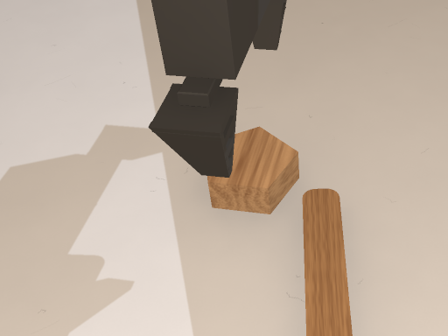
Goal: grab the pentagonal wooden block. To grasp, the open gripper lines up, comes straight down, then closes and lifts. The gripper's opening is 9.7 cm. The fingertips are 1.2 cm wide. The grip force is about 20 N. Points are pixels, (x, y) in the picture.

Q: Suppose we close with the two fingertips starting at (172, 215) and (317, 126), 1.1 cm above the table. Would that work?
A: Yes
